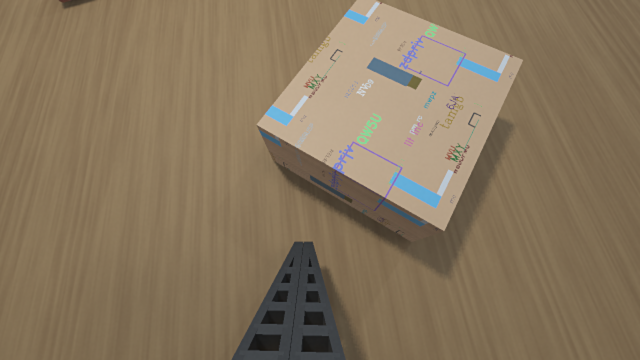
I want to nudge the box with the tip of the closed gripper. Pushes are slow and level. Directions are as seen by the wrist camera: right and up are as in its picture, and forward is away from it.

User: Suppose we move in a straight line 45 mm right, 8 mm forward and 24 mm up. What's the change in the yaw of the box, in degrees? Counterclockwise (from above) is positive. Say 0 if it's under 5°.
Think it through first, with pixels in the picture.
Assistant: The push goes from (303, 245) to (392, 193).
In the picture, it goes mostly right.
The center of mass is at (385, 115).
The push's line passes below the center of mass.
Pushing right, below the center of mass, turns it counterclockwise.
Answer: 10

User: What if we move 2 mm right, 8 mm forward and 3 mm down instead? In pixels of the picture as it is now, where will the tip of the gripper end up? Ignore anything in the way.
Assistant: (308, 247)

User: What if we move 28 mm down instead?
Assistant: (303, 302)

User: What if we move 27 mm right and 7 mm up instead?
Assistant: (359, 229)
